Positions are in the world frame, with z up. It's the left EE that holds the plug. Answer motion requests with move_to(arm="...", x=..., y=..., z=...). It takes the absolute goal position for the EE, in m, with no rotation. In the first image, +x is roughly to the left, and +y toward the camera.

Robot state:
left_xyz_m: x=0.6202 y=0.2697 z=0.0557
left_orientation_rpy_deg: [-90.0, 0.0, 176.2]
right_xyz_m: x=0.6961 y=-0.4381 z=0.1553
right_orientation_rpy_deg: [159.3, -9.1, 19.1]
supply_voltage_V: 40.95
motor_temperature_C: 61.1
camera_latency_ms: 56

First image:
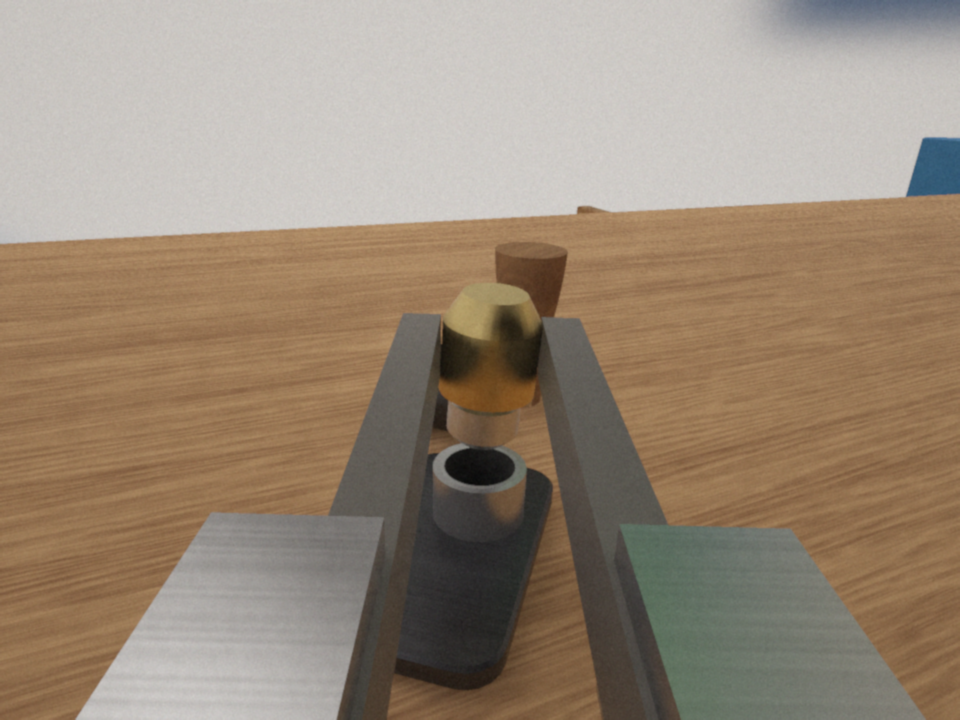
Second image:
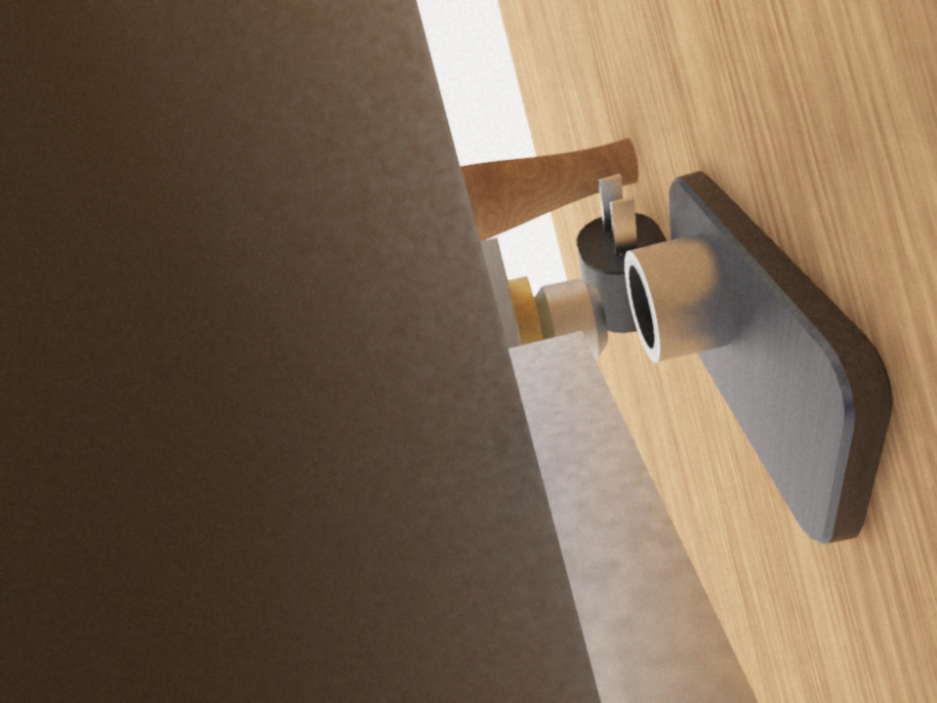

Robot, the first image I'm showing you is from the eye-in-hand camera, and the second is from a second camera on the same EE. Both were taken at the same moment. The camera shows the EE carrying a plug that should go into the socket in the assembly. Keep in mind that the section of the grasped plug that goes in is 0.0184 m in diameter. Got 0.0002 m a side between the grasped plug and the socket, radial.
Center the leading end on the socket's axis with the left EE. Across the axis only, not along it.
move_to(arm="left", x=0.6204, y=0.2697, z=0.0557)
